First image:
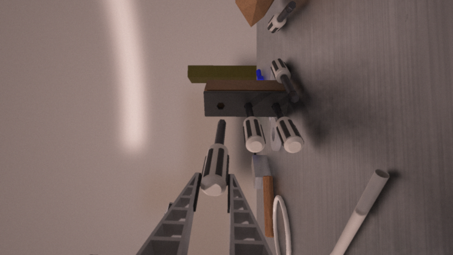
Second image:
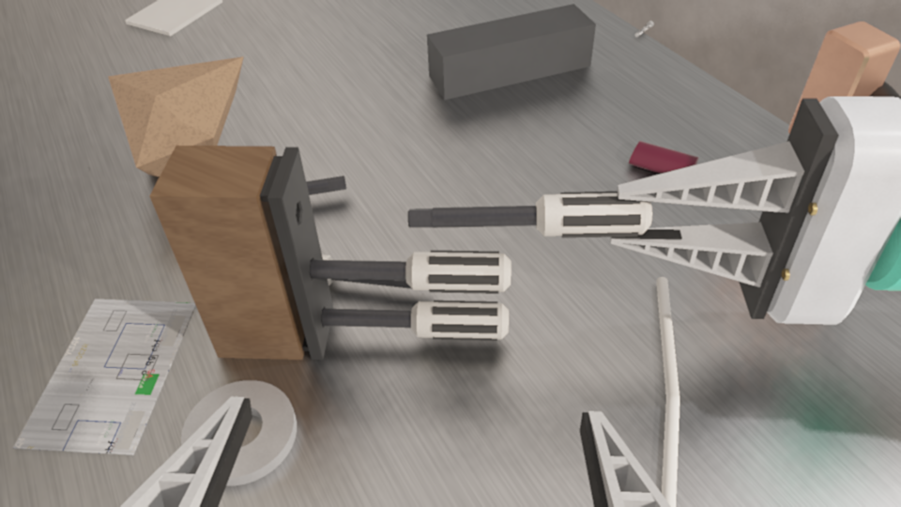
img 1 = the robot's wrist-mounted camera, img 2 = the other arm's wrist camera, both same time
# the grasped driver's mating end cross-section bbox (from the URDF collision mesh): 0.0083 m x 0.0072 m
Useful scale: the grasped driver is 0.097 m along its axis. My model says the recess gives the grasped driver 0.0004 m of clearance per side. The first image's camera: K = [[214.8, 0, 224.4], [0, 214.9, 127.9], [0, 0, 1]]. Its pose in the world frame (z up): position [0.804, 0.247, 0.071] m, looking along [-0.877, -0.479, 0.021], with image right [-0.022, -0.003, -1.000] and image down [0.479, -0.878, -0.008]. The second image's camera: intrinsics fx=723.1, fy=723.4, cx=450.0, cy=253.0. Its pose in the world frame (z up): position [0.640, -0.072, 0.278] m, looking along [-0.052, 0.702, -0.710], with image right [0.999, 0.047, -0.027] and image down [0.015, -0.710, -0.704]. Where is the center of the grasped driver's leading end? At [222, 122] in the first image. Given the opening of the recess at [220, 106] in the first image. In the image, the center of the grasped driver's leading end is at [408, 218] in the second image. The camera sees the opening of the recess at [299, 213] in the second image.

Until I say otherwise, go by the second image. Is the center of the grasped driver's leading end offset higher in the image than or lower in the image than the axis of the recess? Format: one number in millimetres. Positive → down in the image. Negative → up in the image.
1
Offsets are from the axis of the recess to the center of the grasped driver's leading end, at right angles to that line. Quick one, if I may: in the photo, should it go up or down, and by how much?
Up, 1 mm
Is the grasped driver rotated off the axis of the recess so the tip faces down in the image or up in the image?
down
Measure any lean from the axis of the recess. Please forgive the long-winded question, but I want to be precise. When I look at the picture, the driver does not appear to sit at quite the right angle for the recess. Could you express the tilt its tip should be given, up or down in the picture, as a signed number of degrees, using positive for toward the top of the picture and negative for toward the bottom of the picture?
+2°
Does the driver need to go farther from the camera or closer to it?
Closer to the camera, by 3 mm.
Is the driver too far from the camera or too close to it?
Too far from the camera, by 3 mm.
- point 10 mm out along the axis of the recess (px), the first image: [220, 109]
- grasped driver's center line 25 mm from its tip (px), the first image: [220, 134]
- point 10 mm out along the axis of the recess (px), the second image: [323, 213]
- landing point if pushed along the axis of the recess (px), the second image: [301, 216]
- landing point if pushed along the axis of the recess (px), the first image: [223, 105]
